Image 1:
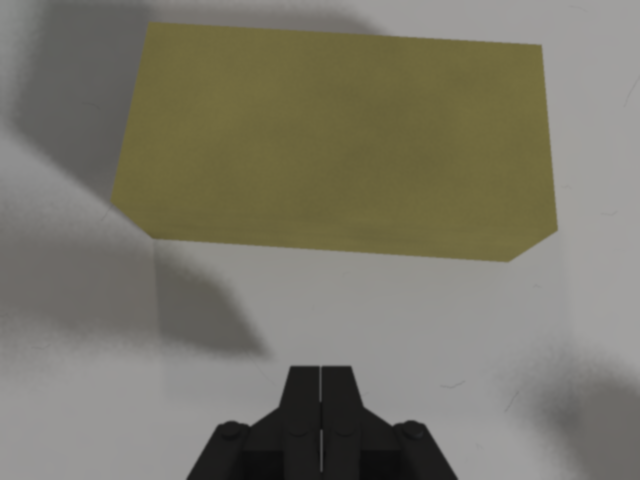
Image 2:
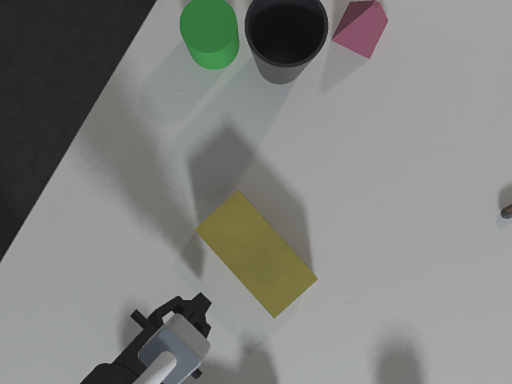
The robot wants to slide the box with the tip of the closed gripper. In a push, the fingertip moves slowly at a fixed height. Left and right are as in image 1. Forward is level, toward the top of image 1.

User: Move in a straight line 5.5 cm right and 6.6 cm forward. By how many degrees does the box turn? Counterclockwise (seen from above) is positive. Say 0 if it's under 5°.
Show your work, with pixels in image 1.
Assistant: The push goes from (320, 391) to (491, 179).
In image 1, it goes mostly up.
The center of mass is at (336, 147).
The push's line passes right of the center of mass.
Pushing up, right of the center of mass, turns it counterclockwise.
Answer: 22

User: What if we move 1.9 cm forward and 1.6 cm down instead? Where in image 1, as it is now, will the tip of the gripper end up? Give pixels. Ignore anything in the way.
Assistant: (320, 329)

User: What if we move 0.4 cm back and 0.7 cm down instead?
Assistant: (320, 403)
